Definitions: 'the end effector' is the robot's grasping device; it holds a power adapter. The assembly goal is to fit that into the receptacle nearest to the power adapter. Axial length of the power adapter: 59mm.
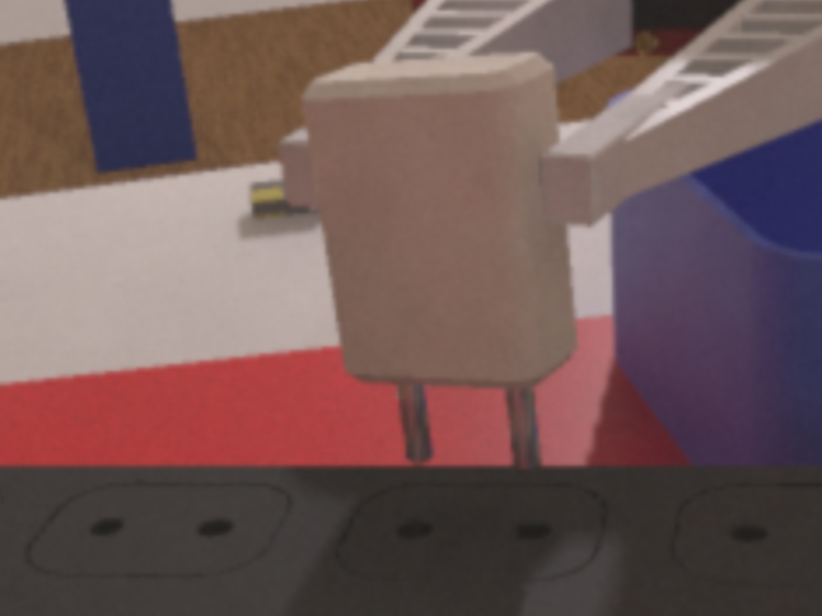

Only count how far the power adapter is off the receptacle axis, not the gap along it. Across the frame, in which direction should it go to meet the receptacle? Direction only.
left

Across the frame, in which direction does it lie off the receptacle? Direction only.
right

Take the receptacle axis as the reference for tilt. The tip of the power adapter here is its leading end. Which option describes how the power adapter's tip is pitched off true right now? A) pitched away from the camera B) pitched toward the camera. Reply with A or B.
B

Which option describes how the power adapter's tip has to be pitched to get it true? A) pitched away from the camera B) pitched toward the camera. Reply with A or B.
A

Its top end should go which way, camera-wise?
Toward the camera.

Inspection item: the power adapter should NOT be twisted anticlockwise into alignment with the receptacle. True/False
False

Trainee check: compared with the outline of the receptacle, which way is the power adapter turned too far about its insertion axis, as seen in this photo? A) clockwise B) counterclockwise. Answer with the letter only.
A

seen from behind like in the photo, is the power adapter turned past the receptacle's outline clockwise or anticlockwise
clockwise

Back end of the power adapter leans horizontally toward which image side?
Left

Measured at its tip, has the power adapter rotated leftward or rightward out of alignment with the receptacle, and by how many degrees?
Rightward, 2°

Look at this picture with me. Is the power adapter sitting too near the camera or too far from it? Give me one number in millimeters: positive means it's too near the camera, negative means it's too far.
-4 mm

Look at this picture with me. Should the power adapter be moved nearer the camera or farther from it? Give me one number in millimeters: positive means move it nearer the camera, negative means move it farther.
+4 mm
